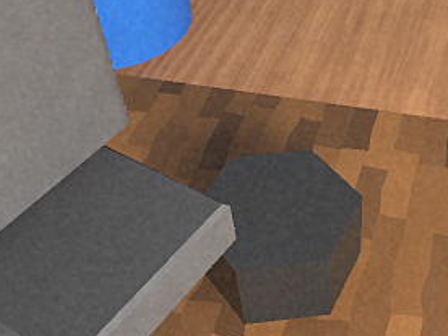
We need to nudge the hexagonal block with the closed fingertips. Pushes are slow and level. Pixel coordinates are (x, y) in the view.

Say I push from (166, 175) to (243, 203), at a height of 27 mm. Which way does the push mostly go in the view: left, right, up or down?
right

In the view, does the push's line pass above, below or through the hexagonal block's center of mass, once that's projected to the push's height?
Through it

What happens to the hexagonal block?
It slides along with almost no turn.
